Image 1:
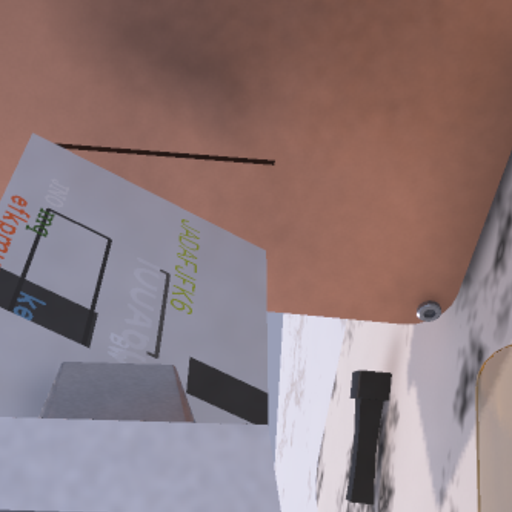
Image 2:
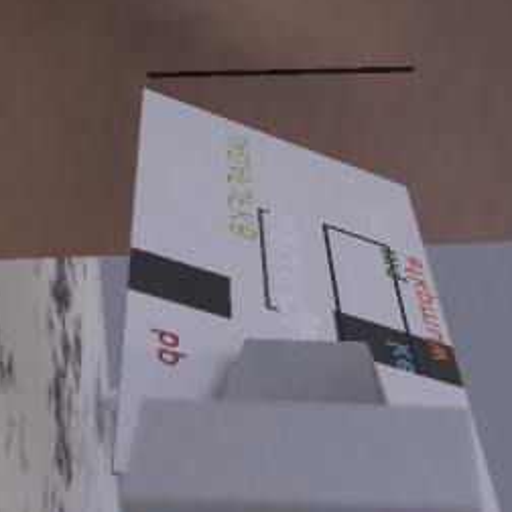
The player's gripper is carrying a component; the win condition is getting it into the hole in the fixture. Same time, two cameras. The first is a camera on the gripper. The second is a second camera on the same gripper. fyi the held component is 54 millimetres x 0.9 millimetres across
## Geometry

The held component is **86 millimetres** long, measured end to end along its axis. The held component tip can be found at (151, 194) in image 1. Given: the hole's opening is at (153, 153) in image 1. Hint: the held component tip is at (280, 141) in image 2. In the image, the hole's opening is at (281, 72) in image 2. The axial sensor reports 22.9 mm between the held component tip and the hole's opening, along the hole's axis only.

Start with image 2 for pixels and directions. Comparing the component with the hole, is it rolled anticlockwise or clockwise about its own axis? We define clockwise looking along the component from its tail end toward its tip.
clockwise
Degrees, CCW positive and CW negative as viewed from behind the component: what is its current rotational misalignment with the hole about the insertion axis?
-25°
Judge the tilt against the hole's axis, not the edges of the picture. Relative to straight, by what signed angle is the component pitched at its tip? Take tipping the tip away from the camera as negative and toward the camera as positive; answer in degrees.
+3°
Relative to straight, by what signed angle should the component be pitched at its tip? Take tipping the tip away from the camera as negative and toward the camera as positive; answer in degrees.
-3°
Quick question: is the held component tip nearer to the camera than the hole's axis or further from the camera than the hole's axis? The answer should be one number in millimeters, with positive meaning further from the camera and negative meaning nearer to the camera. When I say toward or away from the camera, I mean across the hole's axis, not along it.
3.1
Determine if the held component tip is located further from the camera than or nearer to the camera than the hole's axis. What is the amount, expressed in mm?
3.1 mm further
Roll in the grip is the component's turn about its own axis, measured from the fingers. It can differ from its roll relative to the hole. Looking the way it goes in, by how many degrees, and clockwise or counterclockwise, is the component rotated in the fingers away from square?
It's rotated 25° clockwise away from square.
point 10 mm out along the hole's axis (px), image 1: (149, 176)
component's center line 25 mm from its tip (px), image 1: (138, 260)
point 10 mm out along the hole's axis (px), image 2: (284, 93)
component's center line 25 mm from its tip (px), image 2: (290, 220)
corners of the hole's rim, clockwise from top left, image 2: (152, 72), (408, 66), (407, 72), (152, 78)
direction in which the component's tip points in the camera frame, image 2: [-0.08, -0.69, 0.72]
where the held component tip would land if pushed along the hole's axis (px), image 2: (273, 88)
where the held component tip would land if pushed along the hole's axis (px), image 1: (162, 140)
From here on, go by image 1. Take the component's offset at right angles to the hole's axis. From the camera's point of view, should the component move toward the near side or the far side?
Toward the far side.
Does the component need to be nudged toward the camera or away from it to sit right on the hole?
Away from it
